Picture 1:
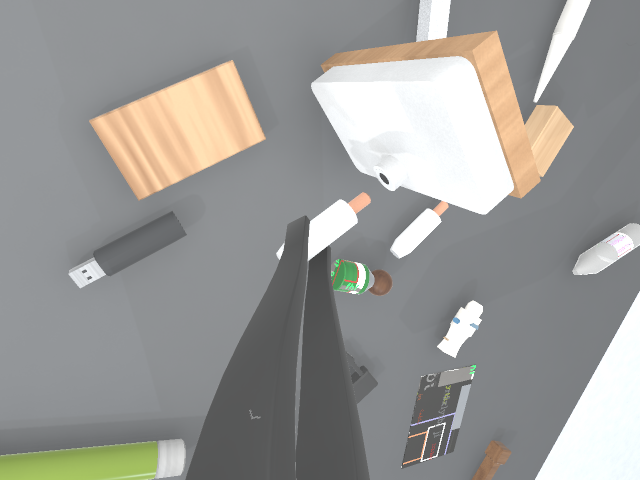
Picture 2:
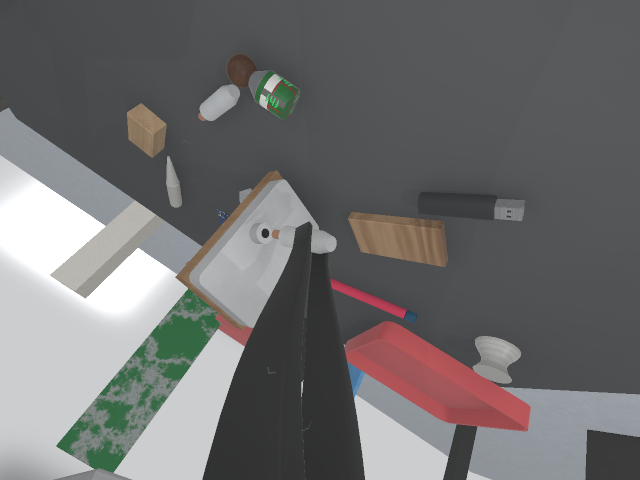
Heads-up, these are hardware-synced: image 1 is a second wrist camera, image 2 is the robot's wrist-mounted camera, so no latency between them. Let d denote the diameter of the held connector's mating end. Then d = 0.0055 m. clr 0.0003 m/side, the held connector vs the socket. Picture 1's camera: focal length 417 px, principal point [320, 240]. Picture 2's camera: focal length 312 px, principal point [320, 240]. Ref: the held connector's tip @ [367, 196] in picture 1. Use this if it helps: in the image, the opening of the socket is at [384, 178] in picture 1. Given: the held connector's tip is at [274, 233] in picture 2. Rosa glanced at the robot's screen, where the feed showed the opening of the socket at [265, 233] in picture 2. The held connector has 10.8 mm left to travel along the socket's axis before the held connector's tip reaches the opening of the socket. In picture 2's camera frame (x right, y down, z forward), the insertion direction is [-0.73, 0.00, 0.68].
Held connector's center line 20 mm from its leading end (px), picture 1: [330, 224]
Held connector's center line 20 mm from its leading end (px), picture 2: [297, 238]
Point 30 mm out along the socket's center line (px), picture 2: [298, 232]
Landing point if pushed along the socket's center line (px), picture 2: [263, 234]
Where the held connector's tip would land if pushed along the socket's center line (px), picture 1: [386, 180]
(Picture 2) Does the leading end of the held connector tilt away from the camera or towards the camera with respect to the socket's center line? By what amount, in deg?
0.7 degrees towards
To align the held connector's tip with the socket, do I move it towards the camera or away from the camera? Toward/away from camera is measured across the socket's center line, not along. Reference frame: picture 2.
Away
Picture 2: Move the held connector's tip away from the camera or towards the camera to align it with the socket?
Away
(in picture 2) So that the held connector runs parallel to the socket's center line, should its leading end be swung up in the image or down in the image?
Down
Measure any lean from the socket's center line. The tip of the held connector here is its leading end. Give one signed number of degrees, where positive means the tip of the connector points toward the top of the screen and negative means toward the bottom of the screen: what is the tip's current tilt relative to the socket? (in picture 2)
7.2
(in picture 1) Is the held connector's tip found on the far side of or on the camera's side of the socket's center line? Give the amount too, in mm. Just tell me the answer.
0.8 mm to the camera's side
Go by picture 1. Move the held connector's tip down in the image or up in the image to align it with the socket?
Up
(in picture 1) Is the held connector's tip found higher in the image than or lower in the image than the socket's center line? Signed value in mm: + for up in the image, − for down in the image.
-1.3
